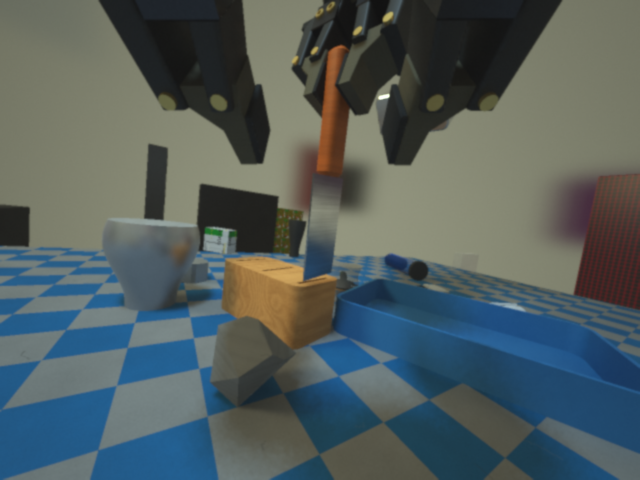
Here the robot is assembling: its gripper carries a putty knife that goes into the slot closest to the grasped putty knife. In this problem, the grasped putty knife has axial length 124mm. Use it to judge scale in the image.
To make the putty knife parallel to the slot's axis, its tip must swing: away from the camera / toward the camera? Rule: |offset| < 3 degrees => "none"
Toward

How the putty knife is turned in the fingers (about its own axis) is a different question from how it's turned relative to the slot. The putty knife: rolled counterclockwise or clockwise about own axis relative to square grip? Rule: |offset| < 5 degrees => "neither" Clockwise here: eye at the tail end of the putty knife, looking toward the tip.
neither

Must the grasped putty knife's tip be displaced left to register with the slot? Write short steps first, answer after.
Tip at (317, 276), slot at (313, 280)
Gap along the axis ≈ 3.4 mm
Pushed straight in, it lands at (317, 281)
Its miss has a component of 3.7 px right
Scale that way ≈ 1.59 px/mm
Offset = 3.7 / 1.59 = 2.3 mm
=> Yes

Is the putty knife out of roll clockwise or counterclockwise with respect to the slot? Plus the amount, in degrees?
0 degrees
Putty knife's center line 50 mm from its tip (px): (326, 195)
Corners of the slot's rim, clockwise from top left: (296, 282), (325, 277), (328, 278), (299, 283)
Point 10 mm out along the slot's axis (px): (315, 265)
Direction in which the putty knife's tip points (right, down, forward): [-0.11, 0.97, 0.20]
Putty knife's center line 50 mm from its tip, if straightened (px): (327, 196)
